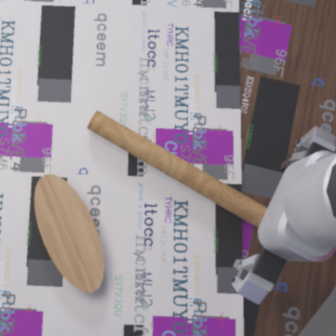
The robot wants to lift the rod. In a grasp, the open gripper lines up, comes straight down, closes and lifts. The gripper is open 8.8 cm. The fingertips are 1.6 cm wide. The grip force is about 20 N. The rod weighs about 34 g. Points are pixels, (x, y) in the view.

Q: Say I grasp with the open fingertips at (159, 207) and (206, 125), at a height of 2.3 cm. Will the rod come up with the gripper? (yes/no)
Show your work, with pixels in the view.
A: Way in: clear.
Between the pads: nothing. They close 0.3 cm short of it.
Answer: no
